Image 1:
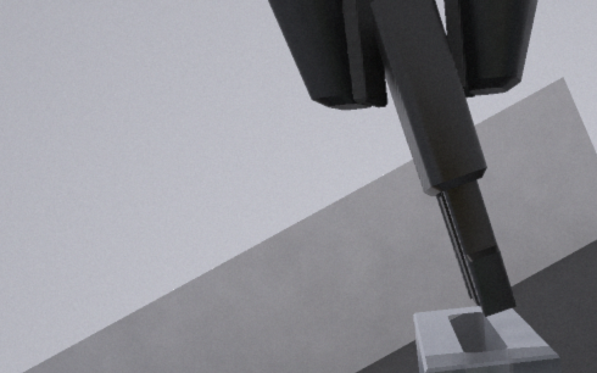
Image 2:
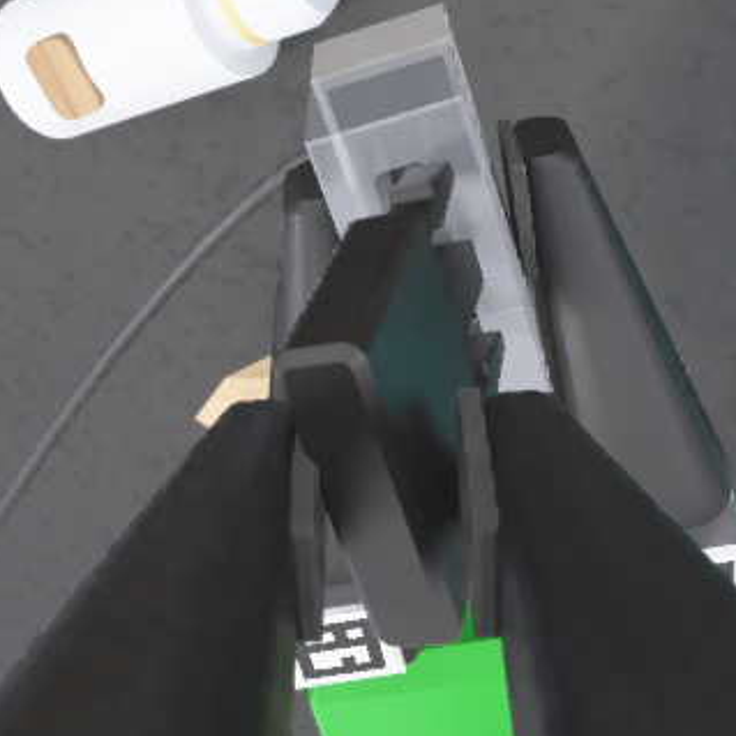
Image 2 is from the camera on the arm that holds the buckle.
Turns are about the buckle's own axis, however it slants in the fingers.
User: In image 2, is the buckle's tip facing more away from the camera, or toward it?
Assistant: away
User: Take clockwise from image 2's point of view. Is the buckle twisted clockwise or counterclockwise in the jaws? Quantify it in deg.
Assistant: 15° counterclockwise
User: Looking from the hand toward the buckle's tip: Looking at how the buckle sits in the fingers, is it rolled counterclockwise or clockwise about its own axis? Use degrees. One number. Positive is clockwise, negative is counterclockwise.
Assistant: -15
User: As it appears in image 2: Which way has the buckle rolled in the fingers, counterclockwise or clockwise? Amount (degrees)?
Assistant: 15° counterclockwise
